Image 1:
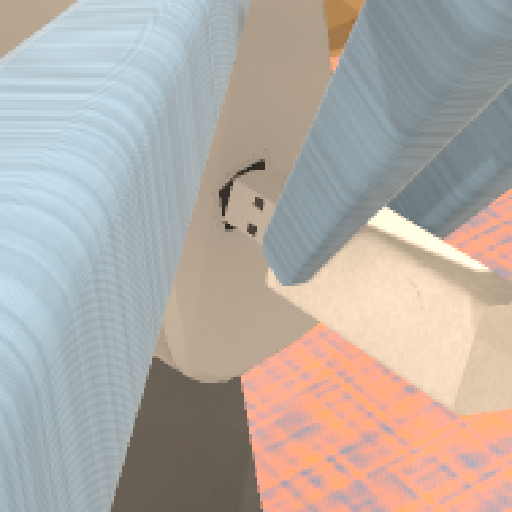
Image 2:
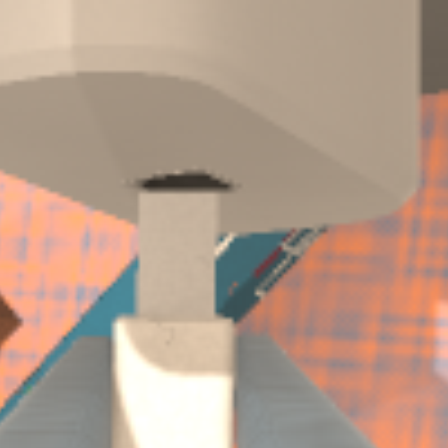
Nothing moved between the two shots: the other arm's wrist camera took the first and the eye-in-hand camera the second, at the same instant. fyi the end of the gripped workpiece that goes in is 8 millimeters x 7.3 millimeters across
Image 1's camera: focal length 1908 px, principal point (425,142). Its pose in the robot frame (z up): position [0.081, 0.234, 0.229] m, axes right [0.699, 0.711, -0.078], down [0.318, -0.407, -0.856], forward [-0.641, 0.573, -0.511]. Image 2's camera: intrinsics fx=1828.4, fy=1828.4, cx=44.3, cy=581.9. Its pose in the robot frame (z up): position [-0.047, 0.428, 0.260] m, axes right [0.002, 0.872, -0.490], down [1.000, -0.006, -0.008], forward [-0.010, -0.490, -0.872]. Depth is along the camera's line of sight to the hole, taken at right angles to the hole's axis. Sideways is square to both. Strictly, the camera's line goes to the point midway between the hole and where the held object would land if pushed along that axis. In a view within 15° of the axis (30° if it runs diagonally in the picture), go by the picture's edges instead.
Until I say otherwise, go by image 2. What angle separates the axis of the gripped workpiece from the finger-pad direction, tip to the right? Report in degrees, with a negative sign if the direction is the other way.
+2

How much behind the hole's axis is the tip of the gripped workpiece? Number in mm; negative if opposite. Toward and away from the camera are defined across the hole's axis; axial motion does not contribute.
0

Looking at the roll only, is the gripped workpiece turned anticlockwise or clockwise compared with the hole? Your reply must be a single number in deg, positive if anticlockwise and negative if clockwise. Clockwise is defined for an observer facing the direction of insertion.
-25

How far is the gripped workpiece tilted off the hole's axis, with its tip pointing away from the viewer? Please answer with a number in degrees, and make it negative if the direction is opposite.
-3

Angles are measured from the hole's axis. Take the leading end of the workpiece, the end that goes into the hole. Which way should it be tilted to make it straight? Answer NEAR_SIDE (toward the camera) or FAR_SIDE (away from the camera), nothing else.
FAR_SIDE
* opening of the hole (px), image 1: (245,198)
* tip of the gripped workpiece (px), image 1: (250,198)
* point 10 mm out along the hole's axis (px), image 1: (297,225)
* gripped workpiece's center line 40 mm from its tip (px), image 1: (465,335)
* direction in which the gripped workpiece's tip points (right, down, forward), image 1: [-0.66, -0.37, 0.65]
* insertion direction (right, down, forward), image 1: [-0.70, -0.32, 0.64]
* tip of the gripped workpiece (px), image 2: (178,196)
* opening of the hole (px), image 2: (182,184)
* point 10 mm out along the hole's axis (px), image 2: (183,288)
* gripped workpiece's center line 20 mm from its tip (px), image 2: (172,406)
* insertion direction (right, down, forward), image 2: [0.00, -1.00, 0.01]
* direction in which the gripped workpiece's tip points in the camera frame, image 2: [0.03, -1.00, -0.05]
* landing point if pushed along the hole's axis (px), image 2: (178,183)
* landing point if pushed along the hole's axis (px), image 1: (243,194)

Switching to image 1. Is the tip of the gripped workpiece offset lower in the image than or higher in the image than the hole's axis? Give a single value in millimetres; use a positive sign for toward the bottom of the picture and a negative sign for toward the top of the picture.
0

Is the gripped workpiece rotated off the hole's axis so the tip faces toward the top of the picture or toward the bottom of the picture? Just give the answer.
up

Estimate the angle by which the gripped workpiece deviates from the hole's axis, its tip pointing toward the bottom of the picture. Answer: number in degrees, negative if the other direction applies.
-3
